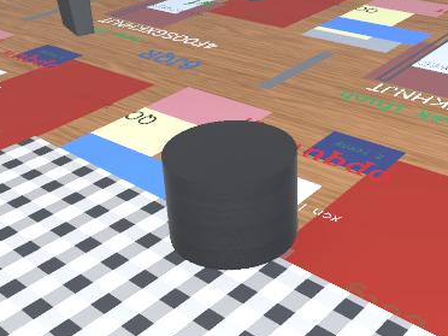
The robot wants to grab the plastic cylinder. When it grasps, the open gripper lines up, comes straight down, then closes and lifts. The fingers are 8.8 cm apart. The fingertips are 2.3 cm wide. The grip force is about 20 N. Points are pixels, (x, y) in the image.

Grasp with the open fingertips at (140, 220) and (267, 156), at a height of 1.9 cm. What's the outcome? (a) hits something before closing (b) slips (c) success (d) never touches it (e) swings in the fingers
c
